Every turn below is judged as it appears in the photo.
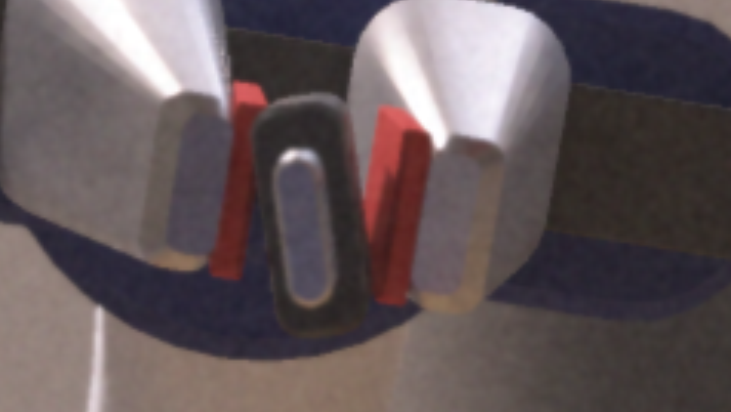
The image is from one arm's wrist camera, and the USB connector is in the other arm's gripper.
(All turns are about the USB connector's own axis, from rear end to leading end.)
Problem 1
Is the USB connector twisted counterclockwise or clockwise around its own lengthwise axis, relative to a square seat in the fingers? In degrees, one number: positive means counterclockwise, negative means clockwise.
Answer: +17.4
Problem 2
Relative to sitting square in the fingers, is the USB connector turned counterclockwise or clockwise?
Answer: counterclockwise
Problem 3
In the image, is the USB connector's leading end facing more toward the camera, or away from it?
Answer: toward
